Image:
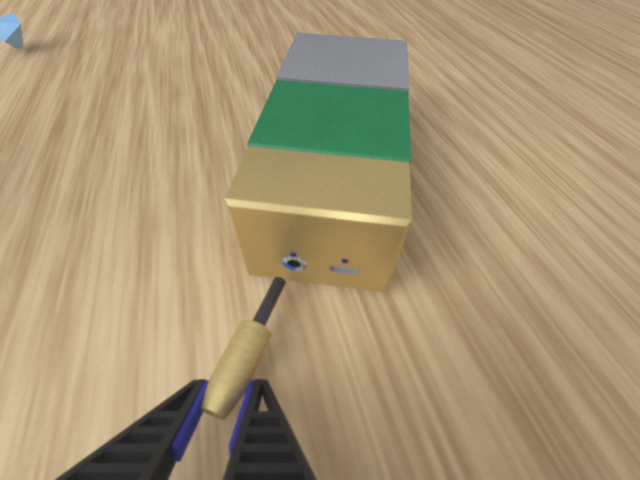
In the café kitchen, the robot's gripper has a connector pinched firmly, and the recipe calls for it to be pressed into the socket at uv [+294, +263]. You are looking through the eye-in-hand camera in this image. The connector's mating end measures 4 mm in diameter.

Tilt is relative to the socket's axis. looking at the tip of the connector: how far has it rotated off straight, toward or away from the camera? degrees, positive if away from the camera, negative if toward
+3°

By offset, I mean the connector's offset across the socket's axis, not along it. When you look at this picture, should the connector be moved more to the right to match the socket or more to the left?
right

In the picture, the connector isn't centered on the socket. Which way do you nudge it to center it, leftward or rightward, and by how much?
Rightward, 3 mm

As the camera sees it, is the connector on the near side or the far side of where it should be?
the far side

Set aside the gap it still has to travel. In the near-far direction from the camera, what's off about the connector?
It's too far from the camera.

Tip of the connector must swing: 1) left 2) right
1

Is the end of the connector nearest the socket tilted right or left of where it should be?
right

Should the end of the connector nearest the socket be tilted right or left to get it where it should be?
left
